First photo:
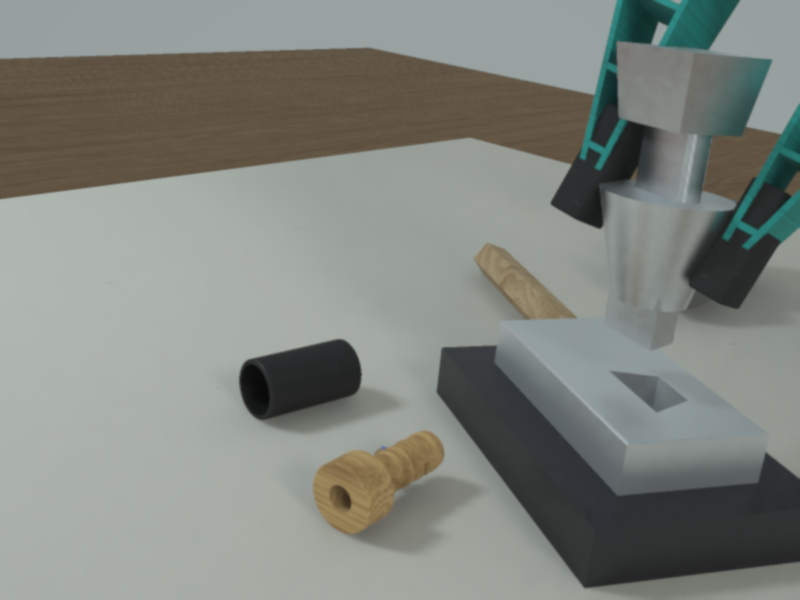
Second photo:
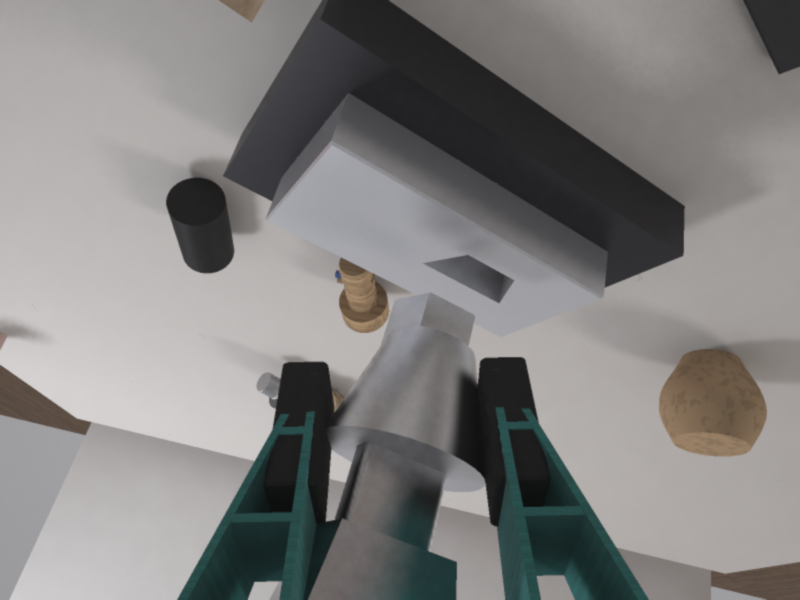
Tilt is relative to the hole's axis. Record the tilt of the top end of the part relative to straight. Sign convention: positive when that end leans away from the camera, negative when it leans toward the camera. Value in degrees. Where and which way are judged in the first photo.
3°
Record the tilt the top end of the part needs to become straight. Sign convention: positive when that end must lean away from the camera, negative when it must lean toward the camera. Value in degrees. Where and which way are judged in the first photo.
-3°
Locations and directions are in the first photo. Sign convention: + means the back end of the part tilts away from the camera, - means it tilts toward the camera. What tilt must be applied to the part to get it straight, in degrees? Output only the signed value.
-3
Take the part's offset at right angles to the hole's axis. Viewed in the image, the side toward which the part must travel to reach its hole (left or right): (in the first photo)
Right
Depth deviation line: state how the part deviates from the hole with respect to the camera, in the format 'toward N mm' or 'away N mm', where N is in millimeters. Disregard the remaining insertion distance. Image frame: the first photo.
away 4.1 mm
